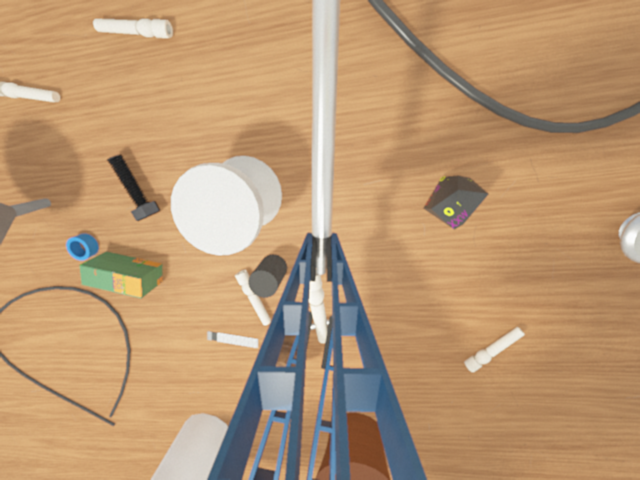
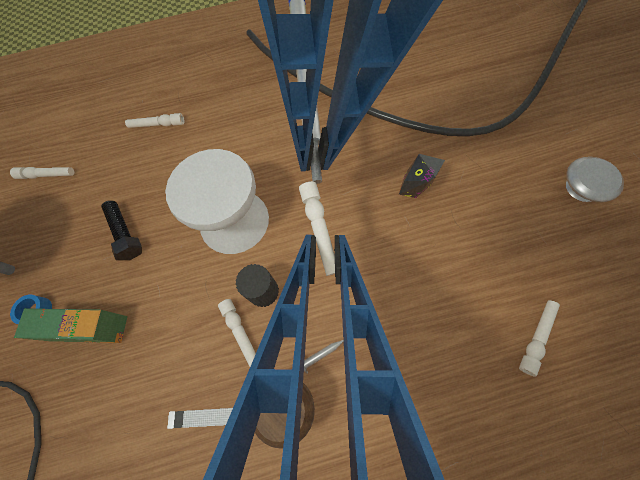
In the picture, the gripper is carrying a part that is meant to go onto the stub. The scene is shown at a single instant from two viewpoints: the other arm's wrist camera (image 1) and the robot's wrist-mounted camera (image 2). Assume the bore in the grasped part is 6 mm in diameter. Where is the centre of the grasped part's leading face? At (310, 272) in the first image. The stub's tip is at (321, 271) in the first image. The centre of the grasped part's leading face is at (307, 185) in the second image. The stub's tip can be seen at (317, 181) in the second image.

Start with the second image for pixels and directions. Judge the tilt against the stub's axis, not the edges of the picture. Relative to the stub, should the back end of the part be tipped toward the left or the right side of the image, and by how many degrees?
Toward the left side, 9 degrees
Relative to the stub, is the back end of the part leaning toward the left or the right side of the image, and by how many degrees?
Toward the right side, 9 degrees
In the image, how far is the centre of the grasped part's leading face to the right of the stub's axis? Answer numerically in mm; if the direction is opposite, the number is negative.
-5.9
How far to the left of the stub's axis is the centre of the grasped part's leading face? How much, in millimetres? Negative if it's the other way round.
5.9
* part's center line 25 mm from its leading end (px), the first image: (317, 306)
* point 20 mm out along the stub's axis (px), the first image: (320, 299)
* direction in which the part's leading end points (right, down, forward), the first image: [-0.15, -0.86, -0.49]
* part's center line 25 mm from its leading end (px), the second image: (319, 226)
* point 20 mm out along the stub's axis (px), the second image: (321, 215)
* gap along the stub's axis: 1.4 mm
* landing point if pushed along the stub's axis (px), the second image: (307, 183)
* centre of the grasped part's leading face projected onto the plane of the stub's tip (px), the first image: (310, 270)
